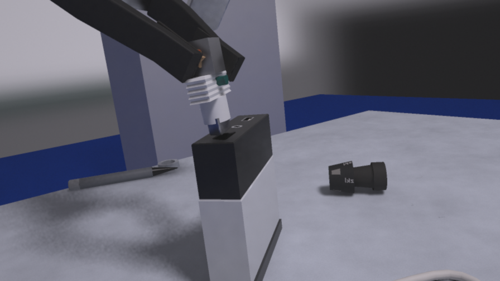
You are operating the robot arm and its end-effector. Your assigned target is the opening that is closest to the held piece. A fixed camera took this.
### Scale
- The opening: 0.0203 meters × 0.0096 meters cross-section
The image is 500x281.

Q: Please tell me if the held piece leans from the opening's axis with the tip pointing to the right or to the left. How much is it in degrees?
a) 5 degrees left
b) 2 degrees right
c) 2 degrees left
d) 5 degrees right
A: d
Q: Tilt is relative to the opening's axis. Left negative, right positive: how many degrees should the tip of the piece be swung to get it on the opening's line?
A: -5°
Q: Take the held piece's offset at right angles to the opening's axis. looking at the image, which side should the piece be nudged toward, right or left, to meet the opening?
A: right
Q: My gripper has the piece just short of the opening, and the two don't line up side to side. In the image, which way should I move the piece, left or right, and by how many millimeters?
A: Right, 1.9 mm
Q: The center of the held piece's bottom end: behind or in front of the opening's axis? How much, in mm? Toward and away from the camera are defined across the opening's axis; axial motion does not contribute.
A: Can't tell exactly from this view: probably between 7.0 mm in front and 6.0 mm behind. I'd look again from closer, or from another side.
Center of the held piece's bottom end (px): (219, 131)
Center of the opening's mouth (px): (223, 136)
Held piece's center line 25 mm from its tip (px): (211, 92)
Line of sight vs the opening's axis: 78 degrees
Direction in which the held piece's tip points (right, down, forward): [0.19, 0.95, 0.23]
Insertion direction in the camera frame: [0.11, 0.97, 0.22]
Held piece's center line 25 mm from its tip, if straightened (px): (214, 91)
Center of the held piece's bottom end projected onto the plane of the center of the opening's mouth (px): (220, 136)
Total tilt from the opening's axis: 5 degrees
